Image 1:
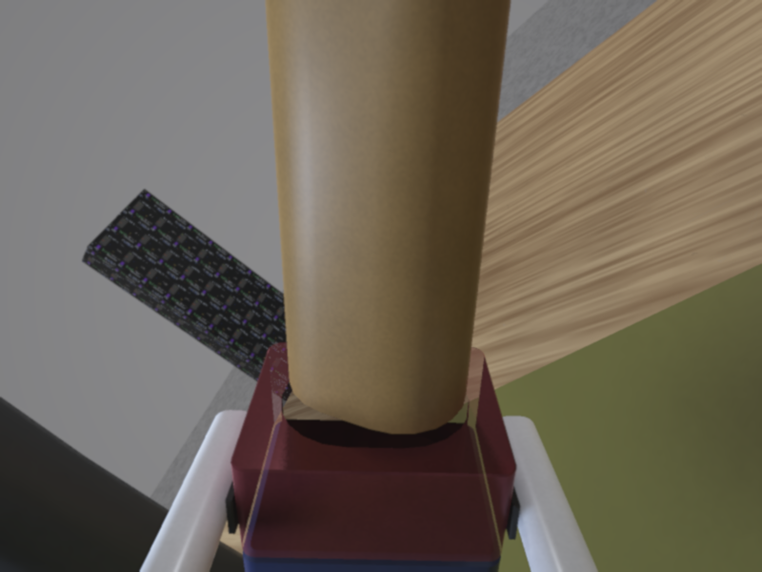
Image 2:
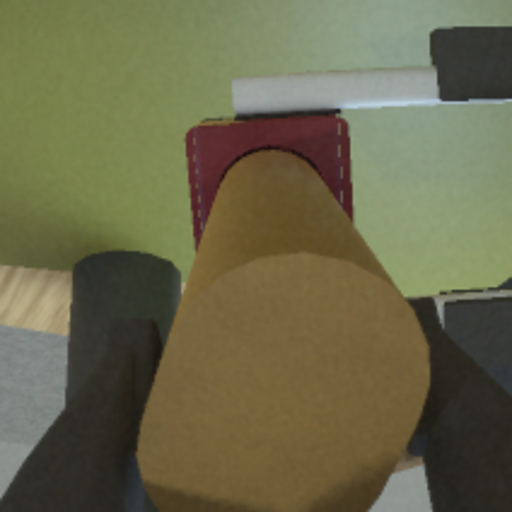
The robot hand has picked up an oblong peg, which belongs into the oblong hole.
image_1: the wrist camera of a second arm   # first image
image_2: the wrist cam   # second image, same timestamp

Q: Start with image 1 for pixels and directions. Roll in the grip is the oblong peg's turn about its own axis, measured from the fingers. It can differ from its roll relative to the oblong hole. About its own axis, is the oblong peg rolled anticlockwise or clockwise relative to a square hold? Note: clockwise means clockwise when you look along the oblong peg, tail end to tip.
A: Clockwise
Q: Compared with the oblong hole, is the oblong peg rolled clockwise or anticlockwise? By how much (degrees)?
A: 24.6° clockwise
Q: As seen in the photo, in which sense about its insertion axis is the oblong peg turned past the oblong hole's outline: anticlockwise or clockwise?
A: clockwise
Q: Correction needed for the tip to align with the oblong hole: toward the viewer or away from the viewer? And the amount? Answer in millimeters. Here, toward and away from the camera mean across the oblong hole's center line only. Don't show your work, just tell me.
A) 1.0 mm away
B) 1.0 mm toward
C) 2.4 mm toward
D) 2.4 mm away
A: C
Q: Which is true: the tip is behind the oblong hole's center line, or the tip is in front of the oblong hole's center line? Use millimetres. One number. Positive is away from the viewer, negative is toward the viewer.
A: +2.4
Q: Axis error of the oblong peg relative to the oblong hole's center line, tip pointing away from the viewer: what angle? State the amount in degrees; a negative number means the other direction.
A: 0.0
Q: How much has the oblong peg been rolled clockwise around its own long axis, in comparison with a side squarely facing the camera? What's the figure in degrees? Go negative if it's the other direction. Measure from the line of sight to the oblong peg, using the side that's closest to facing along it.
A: +24.5
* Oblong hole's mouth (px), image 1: (375, 397)
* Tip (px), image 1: (376, 381)
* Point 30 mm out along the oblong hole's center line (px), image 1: (378, 281)
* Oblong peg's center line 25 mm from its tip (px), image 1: (378, 284)
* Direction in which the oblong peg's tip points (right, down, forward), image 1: [-0.02, 0.89, 0.45]
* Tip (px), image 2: (264, 223)
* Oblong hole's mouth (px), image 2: (273, 221)
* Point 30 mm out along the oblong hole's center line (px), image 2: (276, 245)
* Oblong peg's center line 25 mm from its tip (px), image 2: (266, 243)
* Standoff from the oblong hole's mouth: 3.0 mm
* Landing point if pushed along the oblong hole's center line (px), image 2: (264, 221)
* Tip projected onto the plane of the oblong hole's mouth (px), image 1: (376, 391)
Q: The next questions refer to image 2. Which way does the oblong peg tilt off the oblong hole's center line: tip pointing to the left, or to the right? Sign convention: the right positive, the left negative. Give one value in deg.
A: 0.0
